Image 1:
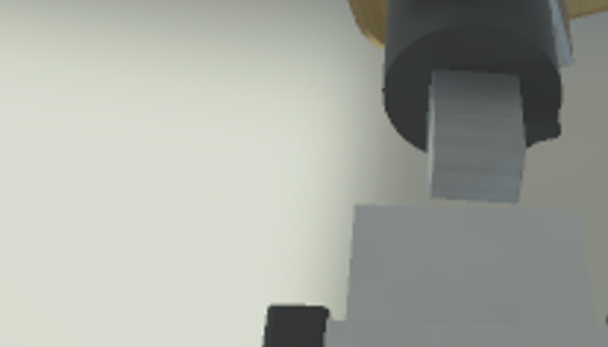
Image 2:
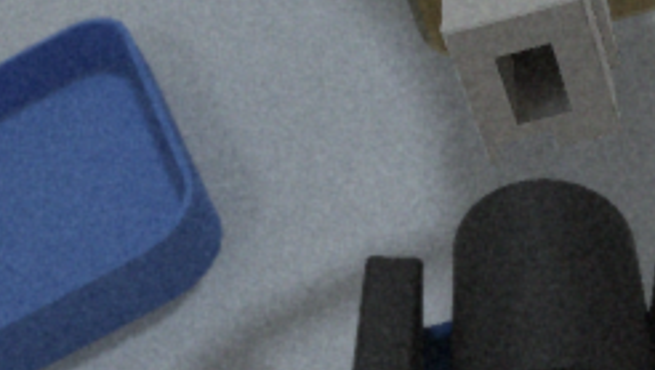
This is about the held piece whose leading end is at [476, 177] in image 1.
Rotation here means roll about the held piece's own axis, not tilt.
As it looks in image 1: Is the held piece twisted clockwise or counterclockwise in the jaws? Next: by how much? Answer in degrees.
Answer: 21 deg clockwise

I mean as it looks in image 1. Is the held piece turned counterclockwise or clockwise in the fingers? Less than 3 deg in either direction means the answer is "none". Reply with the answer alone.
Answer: Clockwise
